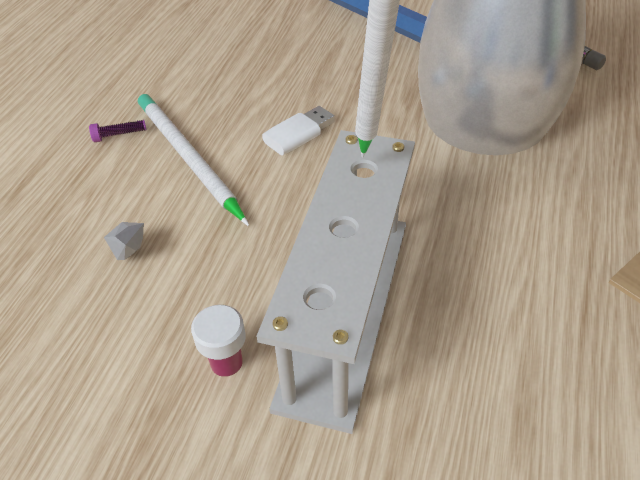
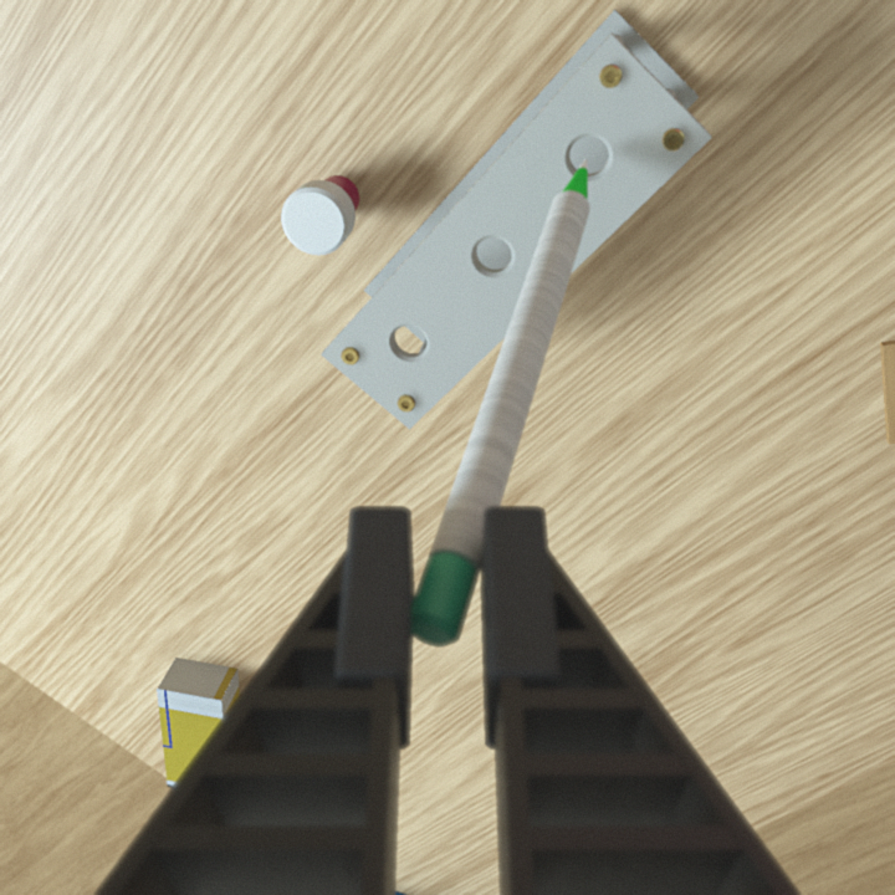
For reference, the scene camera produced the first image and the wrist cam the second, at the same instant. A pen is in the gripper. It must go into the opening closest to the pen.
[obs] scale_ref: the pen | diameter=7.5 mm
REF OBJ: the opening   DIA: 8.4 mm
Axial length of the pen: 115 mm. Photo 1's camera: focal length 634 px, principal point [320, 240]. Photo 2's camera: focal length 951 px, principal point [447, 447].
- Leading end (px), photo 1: [362, 156]
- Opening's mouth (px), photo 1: [364, 168]
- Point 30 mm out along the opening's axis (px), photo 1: [366, 100]
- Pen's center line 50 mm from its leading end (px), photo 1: [375, 68]
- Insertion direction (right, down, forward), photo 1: [0.02, 0.67, 0.74]
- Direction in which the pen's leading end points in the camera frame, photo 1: [-0.01, 0.39, 0.92]
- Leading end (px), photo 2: [586, 160]
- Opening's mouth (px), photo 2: [588, 157]
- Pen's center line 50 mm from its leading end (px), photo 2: [535, 317]
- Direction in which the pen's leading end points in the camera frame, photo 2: [0.27, -0.73, 0.62]
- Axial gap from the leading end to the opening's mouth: 5.4 mm
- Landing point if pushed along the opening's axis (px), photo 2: [587, 154]
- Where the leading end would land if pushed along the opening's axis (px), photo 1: [362, 167]
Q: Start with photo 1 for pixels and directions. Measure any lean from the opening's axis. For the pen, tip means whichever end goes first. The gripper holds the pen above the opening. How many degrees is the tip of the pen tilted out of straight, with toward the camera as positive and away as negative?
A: -19°
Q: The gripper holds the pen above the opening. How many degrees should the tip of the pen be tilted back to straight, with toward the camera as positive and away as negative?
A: +19°
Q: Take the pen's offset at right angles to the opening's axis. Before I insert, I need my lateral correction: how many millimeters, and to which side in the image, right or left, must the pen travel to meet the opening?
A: 0.6 mm, right
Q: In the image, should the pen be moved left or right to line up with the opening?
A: Right
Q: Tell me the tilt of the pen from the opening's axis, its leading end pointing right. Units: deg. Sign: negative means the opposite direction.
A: -3
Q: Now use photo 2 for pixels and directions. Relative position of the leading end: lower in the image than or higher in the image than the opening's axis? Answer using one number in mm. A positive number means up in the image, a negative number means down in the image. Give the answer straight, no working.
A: 0.6
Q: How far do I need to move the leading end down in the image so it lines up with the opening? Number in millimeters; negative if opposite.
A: 0.6
